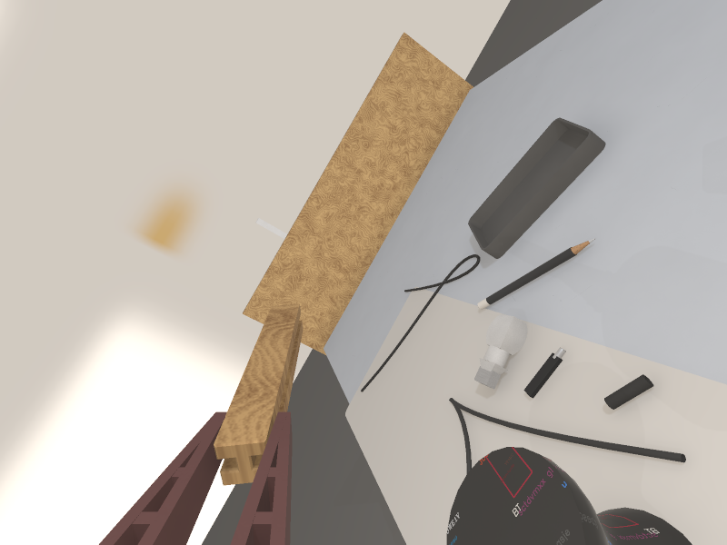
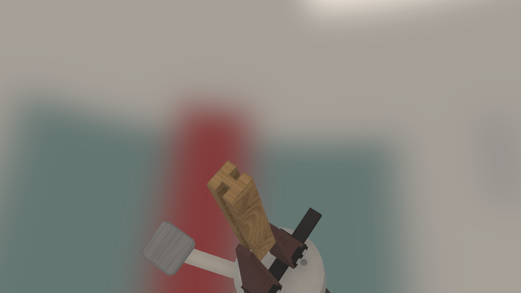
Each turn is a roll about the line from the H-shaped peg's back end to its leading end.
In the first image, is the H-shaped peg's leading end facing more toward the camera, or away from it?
Away

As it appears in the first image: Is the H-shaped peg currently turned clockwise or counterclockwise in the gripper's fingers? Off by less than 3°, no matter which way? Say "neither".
Counterclockwise

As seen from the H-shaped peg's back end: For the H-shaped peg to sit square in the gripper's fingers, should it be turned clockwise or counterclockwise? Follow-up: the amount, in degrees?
Clockwise, 4°
